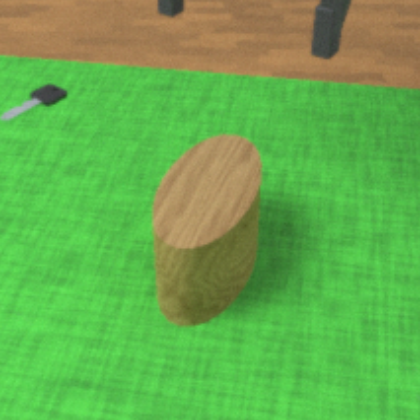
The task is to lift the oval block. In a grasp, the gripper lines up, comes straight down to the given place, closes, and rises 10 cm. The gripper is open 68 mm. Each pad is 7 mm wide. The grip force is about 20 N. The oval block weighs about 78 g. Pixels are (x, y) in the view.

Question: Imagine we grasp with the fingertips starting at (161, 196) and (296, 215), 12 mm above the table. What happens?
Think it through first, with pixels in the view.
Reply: Way in: clear.
The fingers overlap it by 32 mm from their tips.
Width at the pads: 33 mm
Once gripped, the pads press on it about 20° from head-on.
Weight: about 78 g
Center of mass: (208, 225), 30 mm horizontally from the middle of where it's gripped
The pads can hold that.
Answer: It's held firmly, and lifts cleanly.
